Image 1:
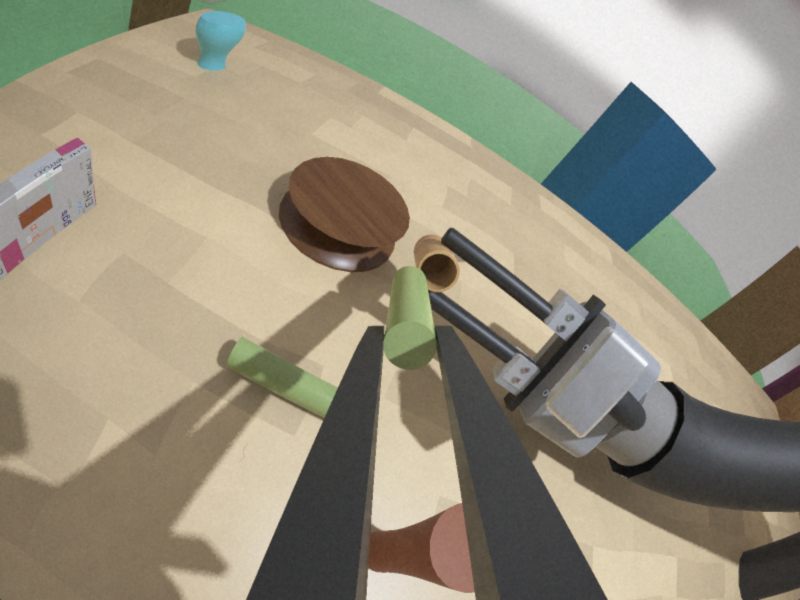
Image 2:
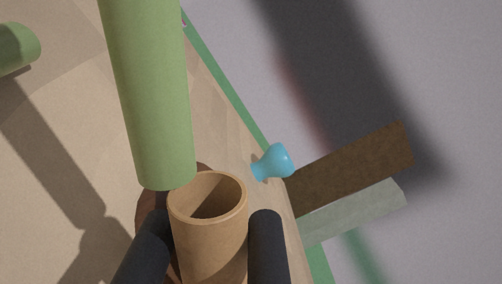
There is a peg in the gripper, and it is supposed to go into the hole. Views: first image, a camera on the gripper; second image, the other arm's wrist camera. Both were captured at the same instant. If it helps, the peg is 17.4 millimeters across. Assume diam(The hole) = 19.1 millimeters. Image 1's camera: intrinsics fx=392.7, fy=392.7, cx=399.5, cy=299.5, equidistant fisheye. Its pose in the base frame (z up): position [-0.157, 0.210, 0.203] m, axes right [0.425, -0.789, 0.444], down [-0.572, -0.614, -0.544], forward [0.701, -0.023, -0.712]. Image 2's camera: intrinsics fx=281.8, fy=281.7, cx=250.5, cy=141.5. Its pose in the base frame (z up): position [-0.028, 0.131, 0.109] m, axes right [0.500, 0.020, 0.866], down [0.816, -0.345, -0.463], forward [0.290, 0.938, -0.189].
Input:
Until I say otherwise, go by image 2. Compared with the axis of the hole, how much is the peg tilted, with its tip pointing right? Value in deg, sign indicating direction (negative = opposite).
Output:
-1
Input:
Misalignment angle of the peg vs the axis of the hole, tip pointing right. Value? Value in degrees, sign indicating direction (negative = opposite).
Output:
-1
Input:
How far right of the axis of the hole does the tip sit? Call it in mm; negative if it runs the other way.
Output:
-10
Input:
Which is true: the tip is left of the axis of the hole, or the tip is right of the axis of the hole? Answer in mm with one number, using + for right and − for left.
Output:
-10
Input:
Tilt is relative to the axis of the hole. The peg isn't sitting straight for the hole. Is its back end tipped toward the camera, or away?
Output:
Away
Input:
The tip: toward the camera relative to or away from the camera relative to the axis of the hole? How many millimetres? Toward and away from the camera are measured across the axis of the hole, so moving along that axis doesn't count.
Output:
away, 12 mm
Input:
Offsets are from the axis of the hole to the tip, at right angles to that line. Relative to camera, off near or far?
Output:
Far
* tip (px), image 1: (409, 282)
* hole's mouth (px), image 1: (438, 271)
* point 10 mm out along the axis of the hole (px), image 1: (440, 277)
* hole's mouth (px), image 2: (207, 193)
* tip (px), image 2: (167, 172)
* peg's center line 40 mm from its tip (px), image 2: (145, 32)
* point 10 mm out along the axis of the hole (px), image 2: (204, 163)
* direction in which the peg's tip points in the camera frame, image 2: [-0.01, 0.88, 0.48]
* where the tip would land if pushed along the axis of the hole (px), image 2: (168, 173)
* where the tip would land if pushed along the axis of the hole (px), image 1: (409, 282)
